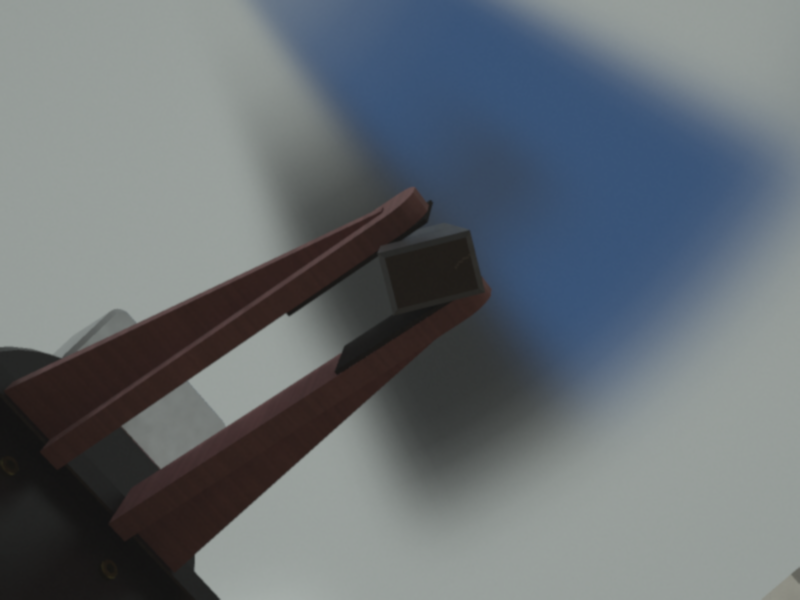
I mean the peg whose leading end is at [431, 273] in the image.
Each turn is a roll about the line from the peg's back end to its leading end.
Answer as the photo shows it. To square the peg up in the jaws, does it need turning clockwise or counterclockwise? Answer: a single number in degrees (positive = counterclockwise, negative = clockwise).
23

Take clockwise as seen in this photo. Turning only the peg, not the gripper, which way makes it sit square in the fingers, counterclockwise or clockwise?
Counterclockwise

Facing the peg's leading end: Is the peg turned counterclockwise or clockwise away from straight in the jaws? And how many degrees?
Clockwise, 23 degrees
